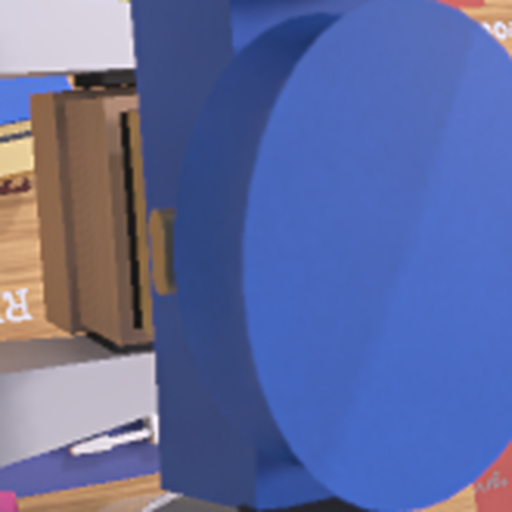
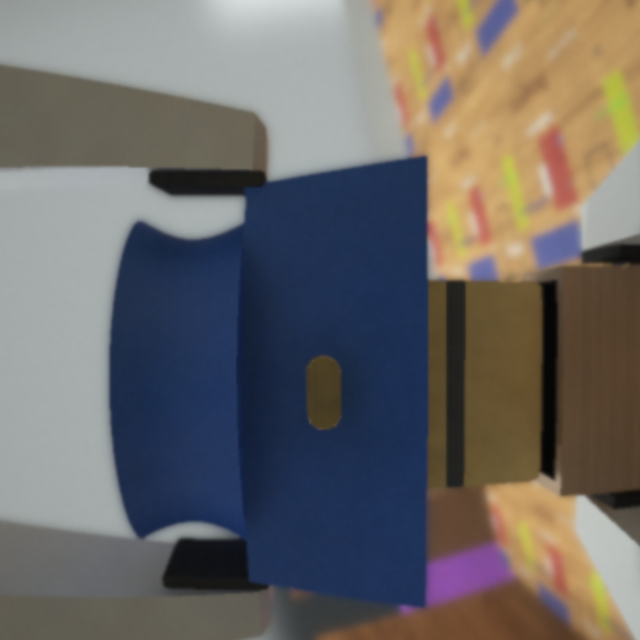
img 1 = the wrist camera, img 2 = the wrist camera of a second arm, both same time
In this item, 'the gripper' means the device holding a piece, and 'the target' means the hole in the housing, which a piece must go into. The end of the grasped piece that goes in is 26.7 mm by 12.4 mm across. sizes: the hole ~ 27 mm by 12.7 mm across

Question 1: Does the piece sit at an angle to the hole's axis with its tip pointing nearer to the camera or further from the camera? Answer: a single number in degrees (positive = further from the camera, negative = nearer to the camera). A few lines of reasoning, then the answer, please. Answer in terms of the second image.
Tip at (526, 379)
50 mm back along its center line: (160, 381)
If it were straight, that would be at (160, 380)
The difference has a component of 0.0 px nearer to the camera
At about 1.47 px/mm, that's 0.0 / 1.47 = 0.0 mm
Its tail end leans asin(0.0 / 50) = 0° that way
Answer: 0

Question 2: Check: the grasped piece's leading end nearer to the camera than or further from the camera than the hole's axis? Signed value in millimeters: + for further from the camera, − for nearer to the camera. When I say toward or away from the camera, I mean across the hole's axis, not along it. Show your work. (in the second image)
The second image: tip at (526, 379), hole at (539, 378)
The first image: tip at (181, 216), hole at (175, 216)
Let g be the gap along the axis, d the offset away from the second image's camera, and s the offset downward in the second image
s ≈ 0.1 mm
In the second image it looks 2.0 mm out along the axis: 0.93 g + 0.37 d = 2.0
In the first image it looks 0.8 mm out along the axis: 0.37 g + 0.87 d - 0.33 s = 0.8
Solving: g = 2.1 mm, d = 0.1 mm
Answer: 0.1

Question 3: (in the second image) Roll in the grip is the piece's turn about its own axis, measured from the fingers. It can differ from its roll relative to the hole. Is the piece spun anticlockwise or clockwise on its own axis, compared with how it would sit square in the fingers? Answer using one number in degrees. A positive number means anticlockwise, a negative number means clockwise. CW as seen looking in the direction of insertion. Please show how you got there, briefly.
Across its tip, its midline runs from (524, 467) to (526, 288)
Square in the fingers, that would run from (521, 465) to (529, 288)
So it's rolled about 5° anticlockwise
Answer: 5

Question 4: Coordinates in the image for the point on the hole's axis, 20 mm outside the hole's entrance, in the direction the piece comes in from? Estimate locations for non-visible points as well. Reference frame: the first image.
(242, 229)

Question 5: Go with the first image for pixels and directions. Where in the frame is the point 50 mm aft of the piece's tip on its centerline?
(402, 257)

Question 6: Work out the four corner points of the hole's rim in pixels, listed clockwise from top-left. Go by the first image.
(119, 111), (214, 104), (227, 316), (133, 329)

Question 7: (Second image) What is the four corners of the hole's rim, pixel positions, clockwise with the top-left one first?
(524, 284), (557, 279), (555, 481), (523, 462)

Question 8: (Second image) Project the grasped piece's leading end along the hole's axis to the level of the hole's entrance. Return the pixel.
(539, 378)

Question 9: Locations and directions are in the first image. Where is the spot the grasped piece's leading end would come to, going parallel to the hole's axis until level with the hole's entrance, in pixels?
(175, 215)
